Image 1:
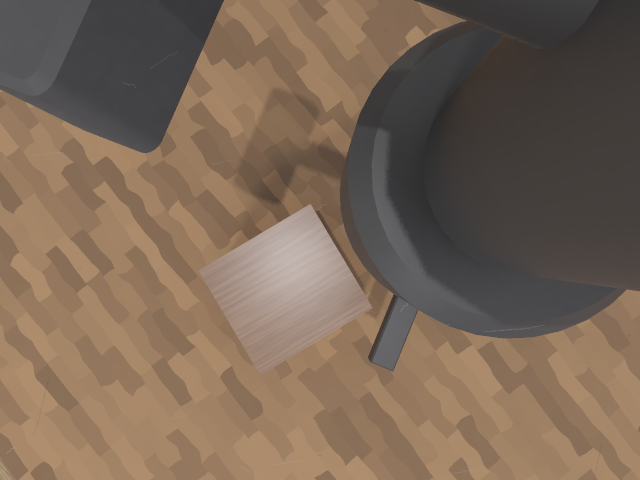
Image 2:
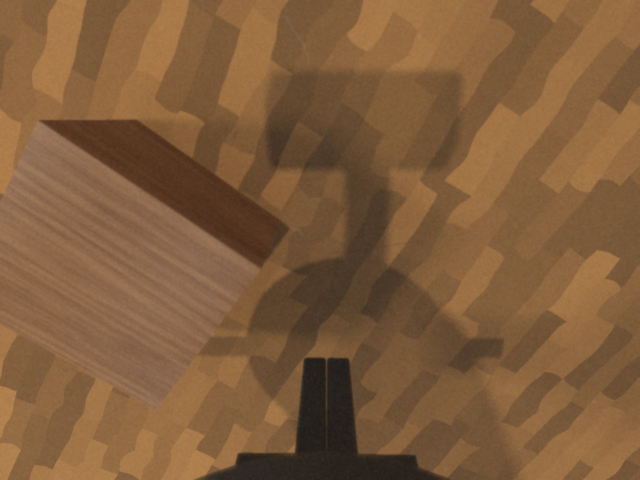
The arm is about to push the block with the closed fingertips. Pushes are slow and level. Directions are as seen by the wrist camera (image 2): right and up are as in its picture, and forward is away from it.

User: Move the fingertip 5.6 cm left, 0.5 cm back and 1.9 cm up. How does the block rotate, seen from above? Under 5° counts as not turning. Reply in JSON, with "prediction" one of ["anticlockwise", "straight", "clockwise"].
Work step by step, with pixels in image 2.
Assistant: The push goes from (326, 390) to (129, 332).
In image 2, it goes mostly left.
The center of mass is at (145, 253). Projected to the push's height, it's at (127, 267).
The push's line passes below the center of mass.
Pushing left, below the center of mass, turns it clockwise.
Answer: {"prediction": "clockwise"}

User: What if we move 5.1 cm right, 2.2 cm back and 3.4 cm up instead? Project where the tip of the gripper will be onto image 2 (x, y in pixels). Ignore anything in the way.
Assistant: (544, 285)

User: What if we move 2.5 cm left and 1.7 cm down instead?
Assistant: (241, 447)

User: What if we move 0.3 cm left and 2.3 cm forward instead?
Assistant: (317, 364)
